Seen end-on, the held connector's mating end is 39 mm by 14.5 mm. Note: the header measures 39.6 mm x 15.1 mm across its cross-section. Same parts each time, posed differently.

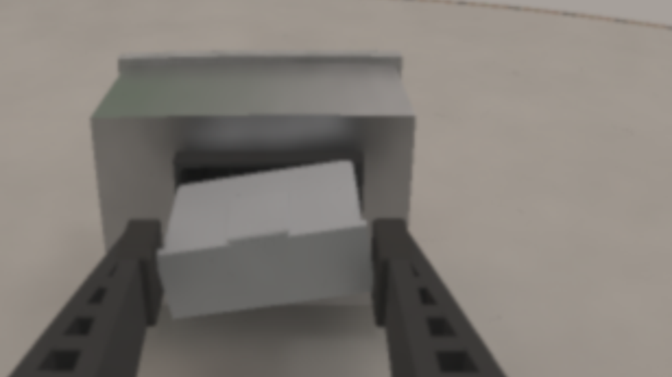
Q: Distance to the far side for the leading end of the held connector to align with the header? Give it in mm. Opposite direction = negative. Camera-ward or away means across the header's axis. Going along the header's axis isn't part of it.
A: 0.2
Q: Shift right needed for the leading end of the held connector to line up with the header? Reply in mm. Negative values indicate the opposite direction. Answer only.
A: 0.0
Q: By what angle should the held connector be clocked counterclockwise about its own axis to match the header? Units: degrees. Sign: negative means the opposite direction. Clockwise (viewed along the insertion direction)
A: -9
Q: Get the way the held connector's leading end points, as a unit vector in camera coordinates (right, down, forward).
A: [-0.01, -0.54, 0.84]

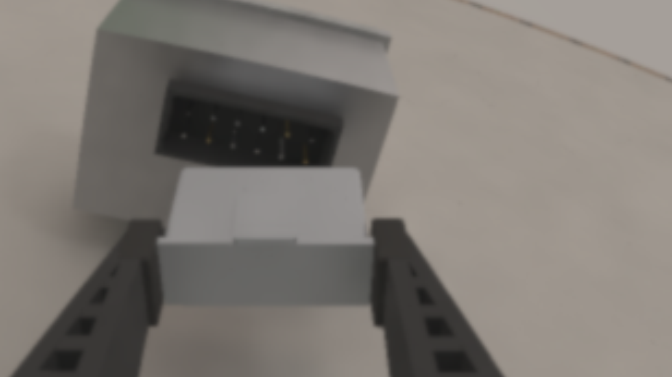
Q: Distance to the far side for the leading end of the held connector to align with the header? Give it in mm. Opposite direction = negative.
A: -4.7
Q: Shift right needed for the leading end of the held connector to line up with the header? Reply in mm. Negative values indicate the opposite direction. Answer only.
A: -6.5
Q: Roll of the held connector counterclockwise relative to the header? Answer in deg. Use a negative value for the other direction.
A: 14
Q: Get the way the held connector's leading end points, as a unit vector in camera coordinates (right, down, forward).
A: [0.01, -0.59, 0.81]

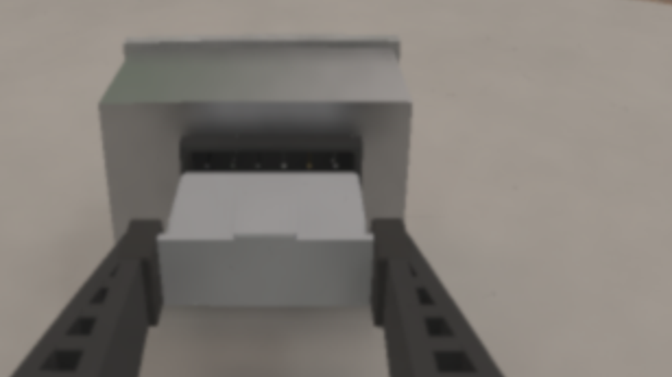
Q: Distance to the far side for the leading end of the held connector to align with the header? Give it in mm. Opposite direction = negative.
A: 0.0
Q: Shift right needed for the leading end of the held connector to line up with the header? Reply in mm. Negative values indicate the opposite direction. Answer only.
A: 0.0
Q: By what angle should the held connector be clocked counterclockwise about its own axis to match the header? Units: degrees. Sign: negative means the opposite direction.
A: 0
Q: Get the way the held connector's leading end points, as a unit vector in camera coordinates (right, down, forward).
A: [0.00, -0.53, 0.85]

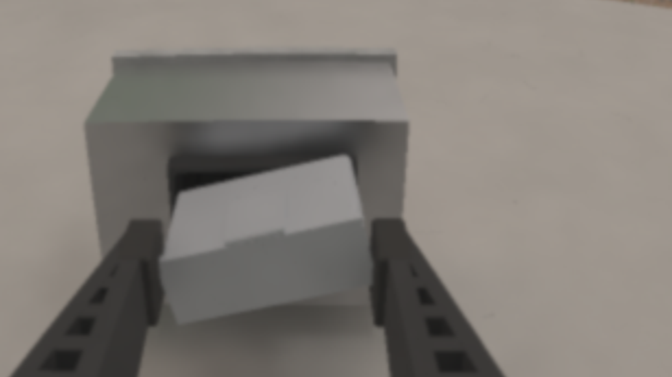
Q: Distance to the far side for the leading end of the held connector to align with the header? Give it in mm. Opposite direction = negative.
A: 1.6
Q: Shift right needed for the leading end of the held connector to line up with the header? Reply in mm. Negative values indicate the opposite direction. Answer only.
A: -1.6
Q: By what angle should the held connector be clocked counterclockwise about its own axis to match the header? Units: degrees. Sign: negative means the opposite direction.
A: -14
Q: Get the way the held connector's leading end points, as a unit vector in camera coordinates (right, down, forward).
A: [0.00, -0.53, 0.85]

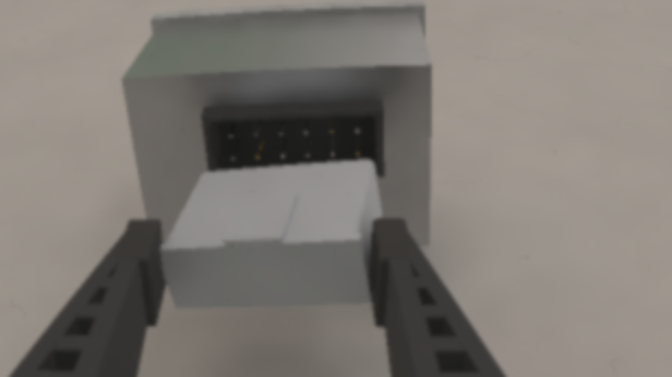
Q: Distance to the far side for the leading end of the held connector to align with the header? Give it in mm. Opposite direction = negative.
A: -3.3
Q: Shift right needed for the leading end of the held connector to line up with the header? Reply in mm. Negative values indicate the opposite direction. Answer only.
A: -0.7
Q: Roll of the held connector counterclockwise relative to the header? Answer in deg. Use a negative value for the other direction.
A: 7
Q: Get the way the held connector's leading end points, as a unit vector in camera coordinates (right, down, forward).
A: [0.19, -0.61, 0.77]

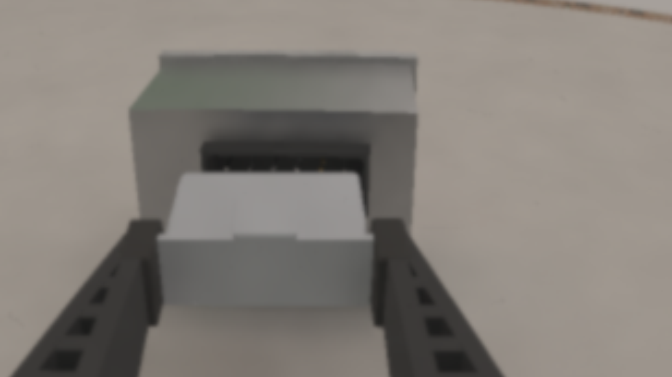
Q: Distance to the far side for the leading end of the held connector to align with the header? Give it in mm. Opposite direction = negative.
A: 6.3
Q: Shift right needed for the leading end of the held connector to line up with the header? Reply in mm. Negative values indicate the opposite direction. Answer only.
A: 2.5
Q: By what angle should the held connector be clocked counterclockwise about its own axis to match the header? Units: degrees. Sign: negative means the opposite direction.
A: 1
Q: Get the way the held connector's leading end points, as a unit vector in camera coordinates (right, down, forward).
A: [0.00, -0.53, 0.85]
